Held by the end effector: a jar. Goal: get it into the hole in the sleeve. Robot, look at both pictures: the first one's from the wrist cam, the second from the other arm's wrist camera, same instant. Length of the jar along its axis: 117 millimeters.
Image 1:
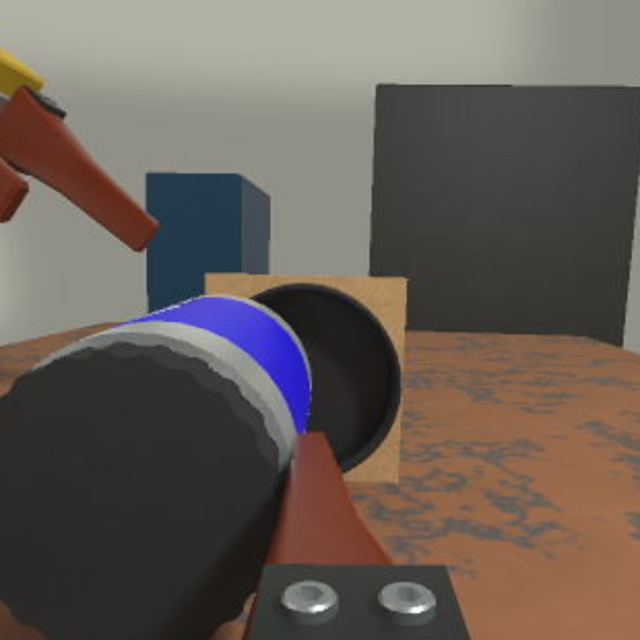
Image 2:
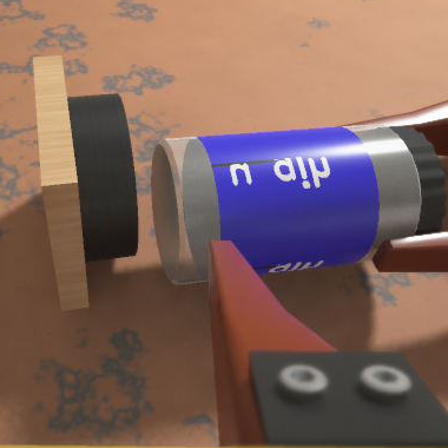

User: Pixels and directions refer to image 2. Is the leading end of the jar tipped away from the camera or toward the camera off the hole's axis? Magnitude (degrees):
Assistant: toward, 1°

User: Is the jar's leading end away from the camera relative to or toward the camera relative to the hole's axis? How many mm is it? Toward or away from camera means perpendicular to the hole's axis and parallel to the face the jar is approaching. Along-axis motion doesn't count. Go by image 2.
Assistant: toward, 20.1 mm

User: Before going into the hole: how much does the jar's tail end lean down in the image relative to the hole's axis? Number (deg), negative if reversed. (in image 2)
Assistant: 1
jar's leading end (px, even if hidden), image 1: [222, 383]
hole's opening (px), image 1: [300, 386]
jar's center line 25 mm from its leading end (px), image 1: [209, 399]
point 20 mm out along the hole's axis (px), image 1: [298, 396]
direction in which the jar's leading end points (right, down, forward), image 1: [0.03, -0.19, 0.98]
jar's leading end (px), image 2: [163, 212]
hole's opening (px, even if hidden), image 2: [125, 175]
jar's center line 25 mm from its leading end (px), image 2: [219, 206]
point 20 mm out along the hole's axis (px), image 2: [167, 170]
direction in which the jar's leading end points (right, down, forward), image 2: [-0.97, 0.09, -0.21]
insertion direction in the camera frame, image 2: [-0.98, 0.11, -0.19]
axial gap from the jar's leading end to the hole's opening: 12.7 mm
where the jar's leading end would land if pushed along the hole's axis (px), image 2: [134, 215]
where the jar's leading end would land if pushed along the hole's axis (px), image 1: [228, 377]

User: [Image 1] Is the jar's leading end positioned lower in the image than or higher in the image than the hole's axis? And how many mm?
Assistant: higher, 3.2 mm

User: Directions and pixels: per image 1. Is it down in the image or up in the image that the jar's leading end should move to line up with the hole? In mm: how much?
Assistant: down, 3.2 mm

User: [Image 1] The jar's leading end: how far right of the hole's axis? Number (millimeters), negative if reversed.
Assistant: -27.0

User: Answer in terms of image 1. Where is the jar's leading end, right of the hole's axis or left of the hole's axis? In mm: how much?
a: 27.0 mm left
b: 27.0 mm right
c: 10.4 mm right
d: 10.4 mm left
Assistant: a
